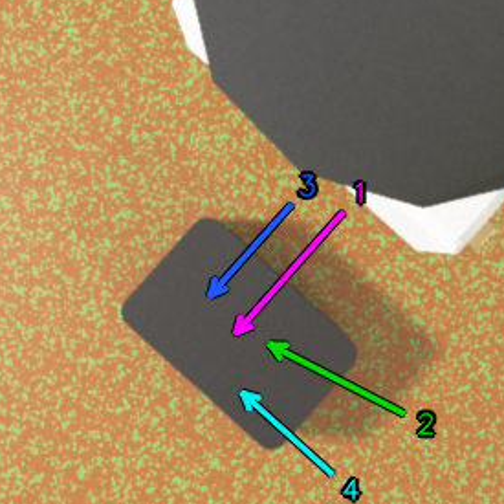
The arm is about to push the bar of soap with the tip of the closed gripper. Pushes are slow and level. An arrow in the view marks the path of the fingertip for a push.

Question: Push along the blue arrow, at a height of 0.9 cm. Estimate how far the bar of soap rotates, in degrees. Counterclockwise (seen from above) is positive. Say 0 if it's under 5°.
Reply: 24
